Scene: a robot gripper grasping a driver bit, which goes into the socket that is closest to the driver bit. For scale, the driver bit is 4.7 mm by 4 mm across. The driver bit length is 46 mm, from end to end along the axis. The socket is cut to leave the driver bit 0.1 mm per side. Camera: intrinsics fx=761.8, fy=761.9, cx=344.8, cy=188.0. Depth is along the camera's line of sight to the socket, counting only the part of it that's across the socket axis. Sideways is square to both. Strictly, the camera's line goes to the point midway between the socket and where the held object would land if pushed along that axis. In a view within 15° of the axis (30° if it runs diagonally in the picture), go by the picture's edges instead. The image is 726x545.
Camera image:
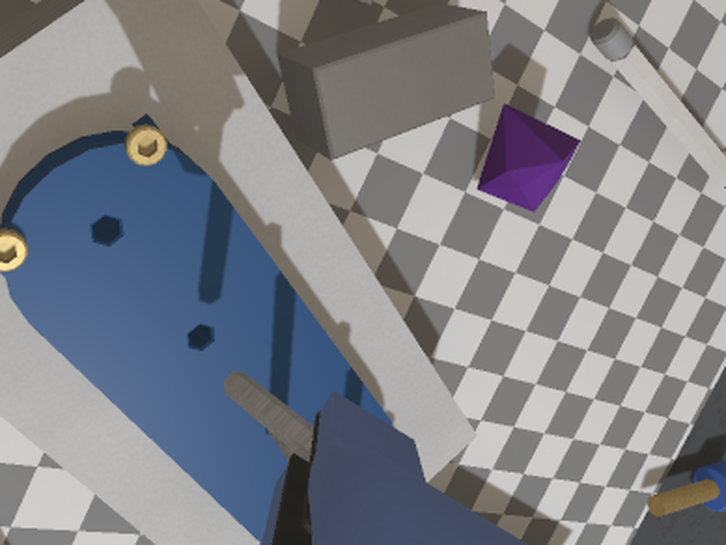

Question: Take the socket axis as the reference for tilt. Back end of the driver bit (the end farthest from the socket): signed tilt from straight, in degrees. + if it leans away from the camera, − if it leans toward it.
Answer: -3°
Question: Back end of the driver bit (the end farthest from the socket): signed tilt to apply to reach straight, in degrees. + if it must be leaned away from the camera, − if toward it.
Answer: 3°
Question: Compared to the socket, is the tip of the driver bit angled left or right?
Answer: Left.
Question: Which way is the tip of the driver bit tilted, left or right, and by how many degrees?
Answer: Left, 10 degrees
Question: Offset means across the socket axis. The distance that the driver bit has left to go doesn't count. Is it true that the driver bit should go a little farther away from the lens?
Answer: No
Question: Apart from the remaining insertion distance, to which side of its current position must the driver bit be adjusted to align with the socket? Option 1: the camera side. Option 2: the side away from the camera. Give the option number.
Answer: 1
